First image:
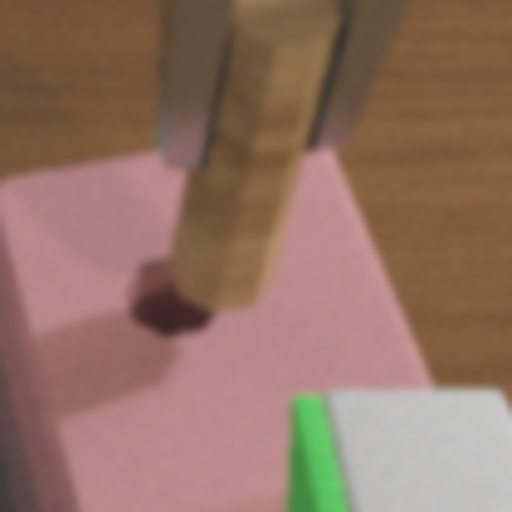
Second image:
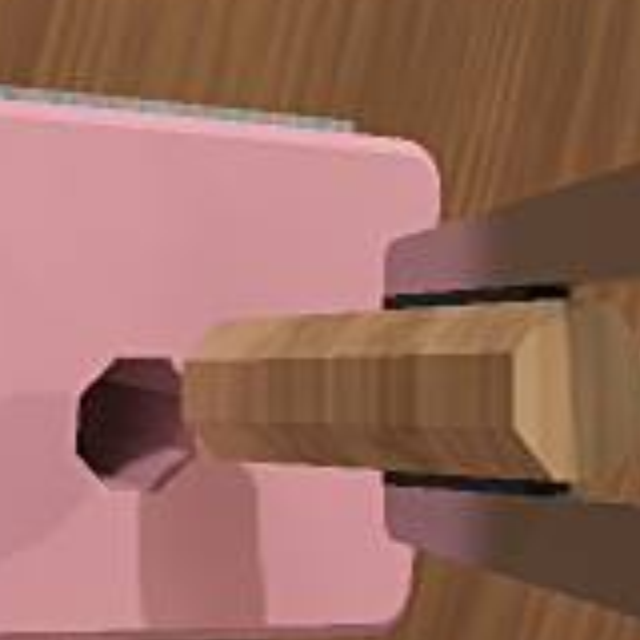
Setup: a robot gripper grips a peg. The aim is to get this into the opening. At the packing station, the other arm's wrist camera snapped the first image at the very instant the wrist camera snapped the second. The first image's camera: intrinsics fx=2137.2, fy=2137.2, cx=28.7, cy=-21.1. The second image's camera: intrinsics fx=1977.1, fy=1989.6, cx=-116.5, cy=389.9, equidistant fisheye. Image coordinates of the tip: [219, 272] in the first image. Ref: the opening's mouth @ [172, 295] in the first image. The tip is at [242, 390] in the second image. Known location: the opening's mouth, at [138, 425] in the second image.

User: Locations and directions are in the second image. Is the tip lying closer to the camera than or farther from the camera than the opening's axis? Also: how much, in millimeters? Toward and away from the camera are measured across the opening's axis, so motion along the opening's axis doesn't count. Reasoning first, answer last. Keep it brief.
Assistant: The second image: tip at [242, 390], opening at [138, 425]
The first image: tip at [219, 272], opening at [172, 295]
Let g be the gap along the axis, d the offset away from the second image's camera, and s the offset downward in the second image
s ≈ -5.3 mm
In the second image it looks 8.6 mm out along the axis: 0.46 g + 0.89 d + 0.03 s = 8.6
In the first image it looks 3.5 mm out along the axis: 0.6 g - 0.79 d - 0.13 s = 3.5
Solving: g = 10.5 mm, d = 4.4 mm
Final answer: Farther, 4.4 mm
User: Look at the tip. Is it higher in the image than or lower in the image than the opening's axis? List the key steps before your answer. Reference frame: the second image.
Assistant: Tip at [242, 390], opening at [138, 425]
Gap along the axis ≈ 10.5 mm
Pushed straight in, it lands at [189, 380]
Its miss has a component of 55.1 px up in the image
Scale that way ≈ 10.4 px/mm
Offset = 55.1 / 10.4 = 5.3 mm
Final answer: Higher
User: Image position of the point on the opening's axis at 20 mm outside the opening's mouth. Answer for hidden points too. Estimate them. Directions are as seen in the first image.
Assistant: [178, 202]
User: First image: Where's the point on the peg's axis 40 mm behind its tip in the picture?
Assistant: [268, 61]
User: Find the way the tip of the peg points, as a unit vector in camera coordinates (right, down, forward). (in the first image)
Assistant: [-0.08, 0.72, 0.69]
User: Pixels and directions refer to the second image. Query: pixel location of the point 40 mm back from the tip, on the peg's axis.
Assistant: [506, 390]
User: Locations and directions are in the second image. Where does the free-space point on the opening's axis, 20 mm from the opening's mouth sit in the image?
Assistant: [241, 450]
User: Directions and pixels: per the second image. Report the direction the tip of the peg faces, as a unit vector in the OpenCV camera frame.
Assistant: [-0.34, 0.00, 0.94]
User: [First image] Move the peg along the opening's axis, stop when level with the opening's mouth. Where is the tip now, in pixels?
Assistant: [214, 319]
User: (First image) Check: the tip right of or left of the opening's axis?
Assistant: Right
